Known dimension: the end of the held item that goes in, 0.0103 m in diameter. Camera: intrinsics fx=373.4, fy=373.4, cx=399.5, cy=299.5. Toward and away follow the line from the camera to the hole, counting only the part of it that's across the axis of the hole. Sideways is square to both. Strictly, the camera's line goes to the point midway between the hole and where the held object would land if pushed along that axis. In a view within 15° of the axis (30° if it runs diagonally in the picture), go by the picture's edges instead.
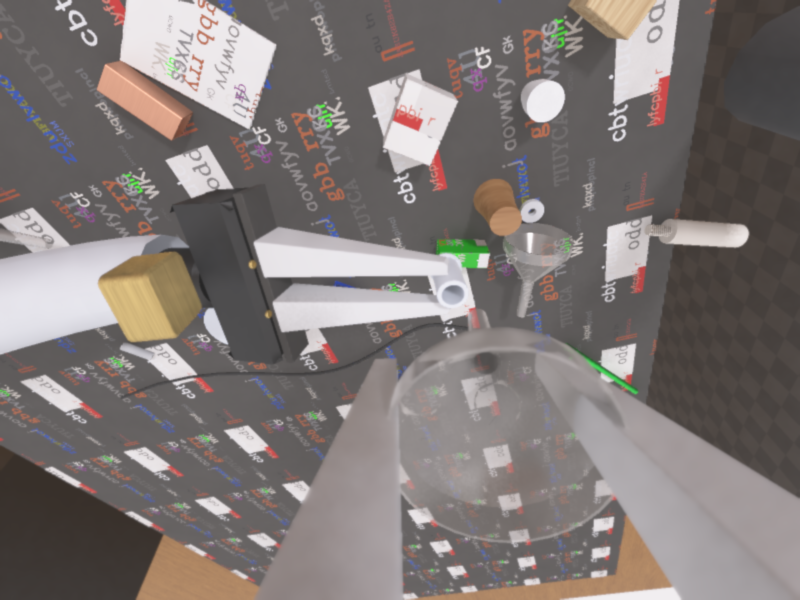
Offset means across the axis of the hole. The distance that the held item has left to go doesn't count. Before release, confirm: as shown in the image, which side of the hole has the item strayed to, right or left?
Right

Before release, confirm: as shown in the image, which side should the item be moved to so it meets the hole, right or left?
Left

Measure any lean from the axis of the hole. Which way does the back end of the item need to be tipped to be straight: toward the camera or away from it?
The back end needs to be tipped away from the camera.

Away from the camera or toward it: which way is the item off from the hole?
toward

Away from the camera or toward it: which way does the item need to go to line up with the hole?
away

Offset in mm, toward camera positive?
3.3 mm

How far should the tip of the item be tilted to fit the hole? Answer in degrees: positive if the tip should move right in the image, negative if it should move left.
-4°

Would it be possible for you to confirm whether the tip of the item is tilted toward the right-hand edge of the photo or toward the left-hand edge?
It is tilted toward the right-hand edge.
